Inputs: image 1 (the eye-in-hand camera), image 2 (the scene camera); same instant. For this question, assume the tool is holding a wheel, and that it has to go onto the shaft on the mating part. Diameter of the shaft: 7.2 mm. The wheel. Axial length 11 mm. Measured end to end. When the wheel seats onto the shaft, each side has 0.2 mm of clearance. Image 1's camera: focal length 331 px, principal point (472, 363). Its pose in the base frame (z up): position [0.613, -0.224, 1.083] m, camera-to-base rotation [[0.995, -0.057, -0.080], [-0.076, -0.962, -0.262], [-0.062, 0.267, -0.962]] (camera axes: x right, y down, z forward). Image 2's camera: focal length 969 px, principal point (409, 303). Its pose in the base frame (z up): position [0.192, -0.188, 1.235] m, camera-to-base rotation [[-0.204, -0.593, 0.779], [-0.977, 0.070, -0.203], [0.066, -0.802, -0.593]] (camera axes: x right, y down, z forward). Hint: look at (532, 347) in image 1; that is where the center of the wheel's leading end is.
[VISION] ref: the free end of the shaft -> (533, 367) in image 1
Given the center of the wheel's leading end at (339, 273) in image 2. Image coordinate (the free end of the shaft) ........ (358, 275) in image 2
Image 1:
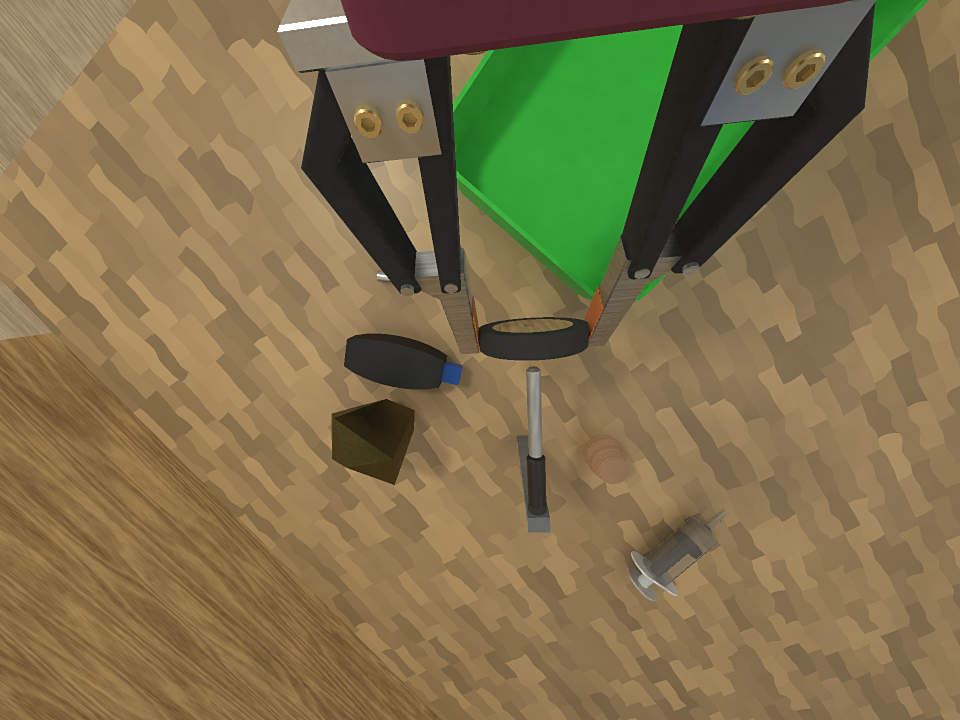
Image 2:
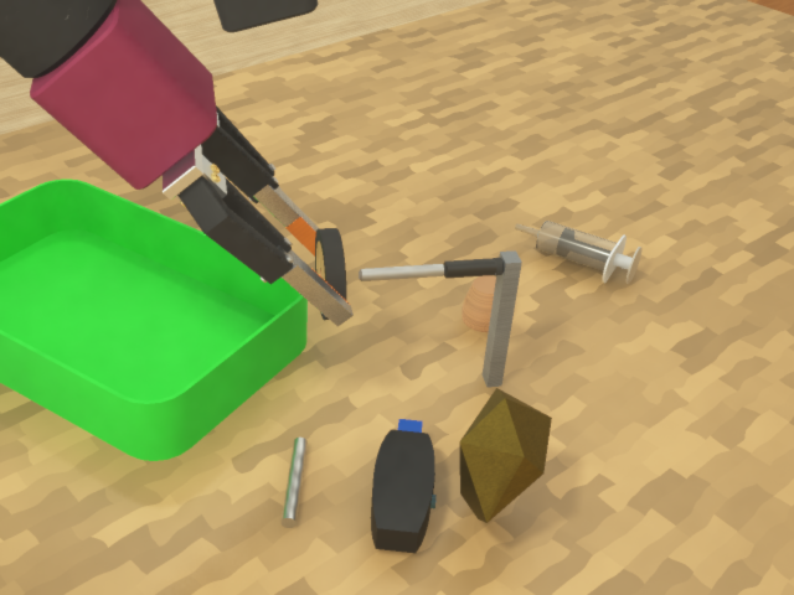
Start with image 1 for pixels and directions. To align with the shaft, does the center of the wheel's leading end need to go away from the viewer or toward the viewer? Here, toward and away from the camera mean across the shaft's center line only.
Away
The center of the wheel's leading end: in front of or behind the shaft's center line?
In front
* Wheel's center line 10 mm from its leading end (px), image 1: (531, 326)
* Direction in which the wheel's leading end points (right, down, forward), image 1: [0.08, 0.96, 0.26]
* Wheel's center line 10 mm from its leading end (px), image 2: (321, 274)
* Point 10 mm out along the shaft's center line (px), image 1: (532, 347)
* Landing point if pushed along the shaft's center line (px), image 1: (533, 368)
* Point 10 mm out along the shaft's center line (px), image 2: (341, 276)
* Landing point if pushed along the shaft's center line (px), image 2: (359, 272)
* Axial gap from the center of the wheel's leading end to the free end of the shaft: 10.9 mm
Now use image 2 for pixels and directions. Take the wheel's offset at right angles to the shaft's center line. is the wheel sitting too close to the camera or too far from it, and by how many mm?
too close to the camera, 1.7 mm
